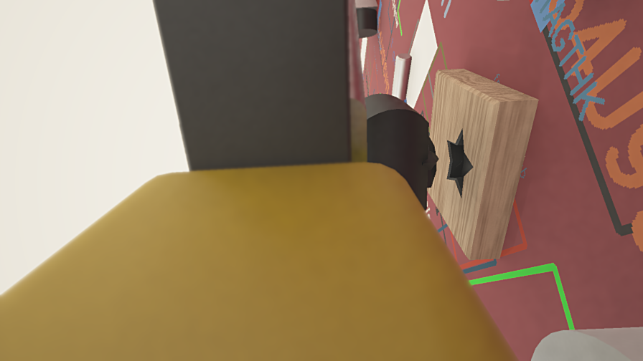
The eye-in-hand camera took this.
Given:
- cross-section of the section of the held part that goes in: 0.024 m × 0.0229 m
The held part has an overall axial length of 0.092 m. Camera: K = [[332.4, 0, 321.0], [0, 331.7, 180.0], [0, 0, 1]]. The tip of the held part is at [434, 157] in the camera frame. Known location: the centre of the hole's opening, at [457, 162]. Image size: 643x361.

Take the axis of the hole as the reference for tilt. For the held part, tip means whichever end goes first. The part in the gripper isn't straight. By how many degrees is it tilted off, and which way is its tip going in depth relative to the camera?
2°, tip away from the camera
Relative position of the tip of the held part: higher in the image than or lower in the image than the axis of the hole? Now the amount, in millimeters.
higher, 2.6 mm
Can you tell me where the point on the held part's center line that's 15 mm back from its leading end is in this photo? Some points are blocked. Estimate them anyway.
[400, 162]
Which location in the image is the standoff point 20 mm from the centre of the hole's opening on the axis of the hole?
[411, 165]
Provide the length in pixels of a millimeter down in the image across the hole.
2.3
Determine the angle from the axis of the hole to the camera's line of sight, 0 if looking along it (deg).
69°
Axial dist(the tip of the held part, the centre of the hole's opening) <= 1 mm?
no
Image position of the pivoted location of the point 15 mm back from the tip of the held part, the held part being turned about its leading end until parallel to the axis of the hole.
[399, 159]
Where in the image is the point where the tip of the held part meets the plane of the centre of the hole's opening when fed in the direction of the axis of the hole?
[457, 156]
